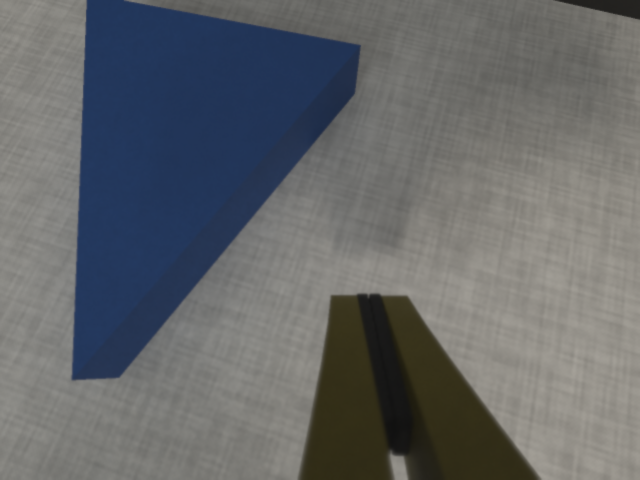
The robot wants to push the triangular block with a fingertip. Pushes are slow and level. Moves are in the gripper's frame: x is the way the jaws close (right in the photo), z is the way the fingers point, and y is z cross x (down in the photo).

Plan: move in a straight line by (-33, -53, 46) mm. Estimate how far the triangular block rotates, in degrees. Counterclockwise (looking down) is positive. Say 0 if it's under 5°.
37

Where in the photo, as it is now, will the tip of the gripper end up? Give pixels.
(238, 48)

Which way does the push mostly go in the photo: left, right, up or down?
up

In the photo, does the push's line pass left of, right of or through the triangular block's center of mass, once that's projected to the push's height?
Right of it
